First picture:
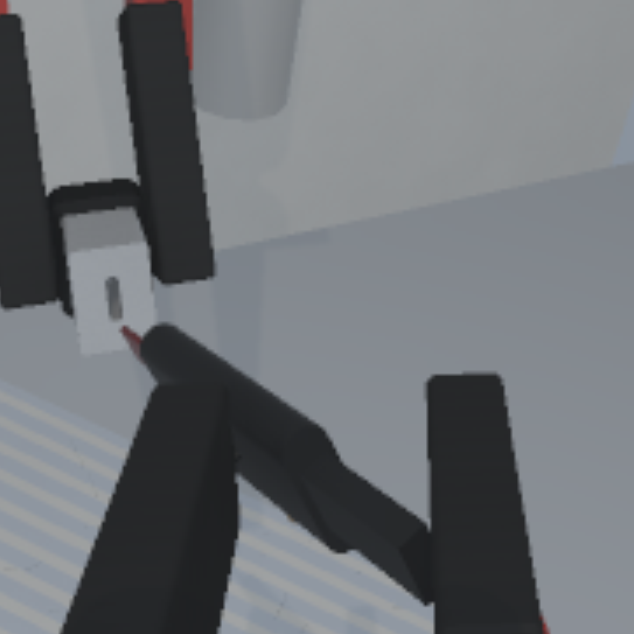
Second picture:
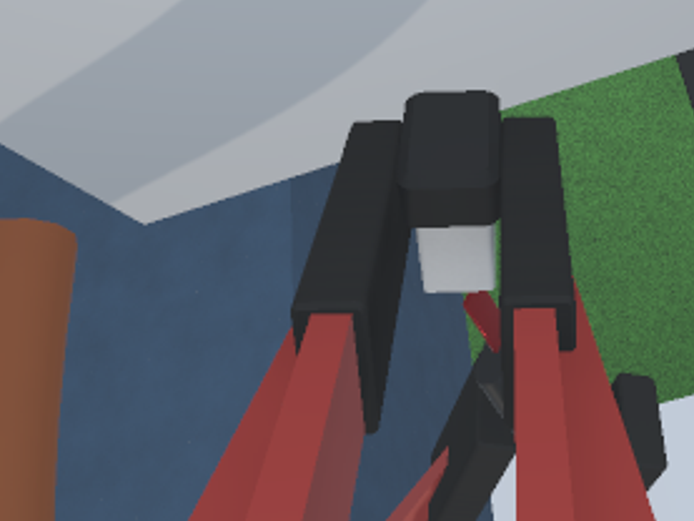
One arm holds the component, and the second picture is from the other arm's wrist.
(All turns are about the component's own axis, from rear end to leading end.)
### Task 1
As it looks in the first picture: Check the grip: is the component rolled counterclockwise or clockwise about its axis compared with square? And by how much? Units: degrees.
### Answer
22° counterclockwise

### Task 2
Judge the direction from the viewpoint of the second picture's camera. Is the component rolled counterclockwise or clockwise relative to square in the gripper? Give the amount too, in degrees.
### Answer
22° clockwise

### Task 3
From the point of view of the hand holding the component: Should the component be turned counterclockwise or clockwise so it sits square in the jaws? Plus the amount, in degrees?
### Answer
22° clockwise

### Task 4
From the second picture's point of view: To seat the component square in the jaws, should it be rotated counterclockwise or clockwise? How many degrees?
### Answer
22° counterclockwise
